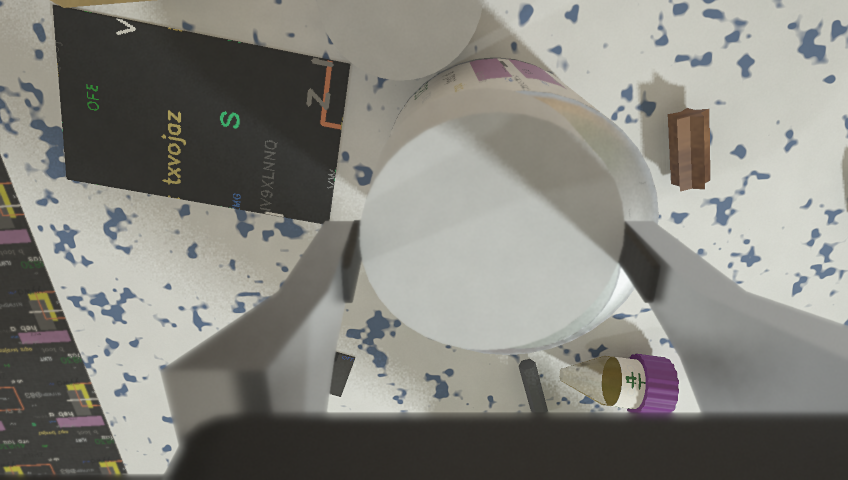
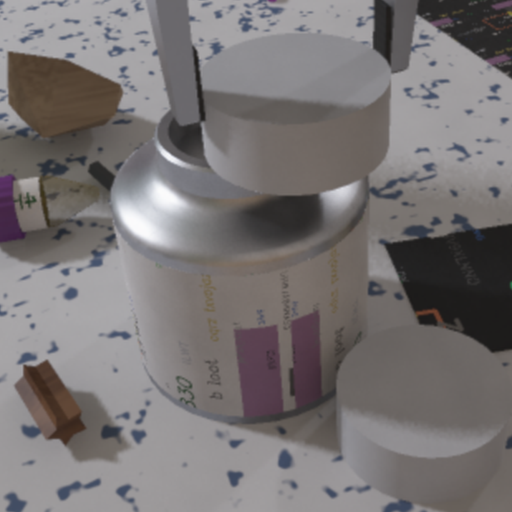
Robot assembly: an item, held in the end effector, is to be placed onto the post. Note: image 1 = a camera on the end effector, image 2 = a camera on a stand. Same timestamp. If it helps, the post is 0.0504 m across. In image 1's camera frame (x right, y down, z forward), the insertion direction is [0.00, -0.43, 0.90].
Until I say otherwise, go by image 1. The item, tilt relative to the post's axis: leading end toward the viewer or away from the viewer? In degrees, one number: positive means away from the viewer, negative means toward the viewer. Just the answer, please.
-0.7
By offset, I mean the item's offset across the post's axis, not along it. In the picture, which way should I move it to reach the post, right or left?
right
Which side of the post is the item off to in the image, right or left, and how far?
Left, 5.5 mm
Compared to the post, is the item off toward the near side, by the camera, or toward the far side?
Toward the near side, 24.1 mm.
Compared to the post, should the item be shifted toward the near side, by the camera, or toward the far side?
Toward the far side, 24.1 mm.
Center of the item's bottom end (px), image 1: (482, 201)
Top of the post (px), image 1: (526, 273)
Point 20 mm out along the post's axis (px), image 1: (540, 314)
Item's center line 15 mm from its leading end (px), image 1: (487, 227)
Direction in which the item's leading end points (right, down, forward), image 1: [0.01, -0.44, 0.90]
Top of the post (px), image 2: (233, 125)
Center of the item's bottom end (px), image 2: (296, 143)
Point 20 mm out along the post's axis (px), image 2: (227, 68)
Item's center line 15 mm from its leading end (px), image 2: (294, 98)
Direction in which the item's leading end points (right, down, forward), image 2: [0.06, 0.80, 0.60]
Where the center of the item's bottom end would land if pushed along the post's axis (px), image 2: (296, 148)
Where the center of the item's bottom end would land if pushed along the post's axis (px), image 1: (481, 199)
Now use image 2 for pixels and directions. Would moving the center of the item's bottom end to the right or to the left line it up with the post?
Left
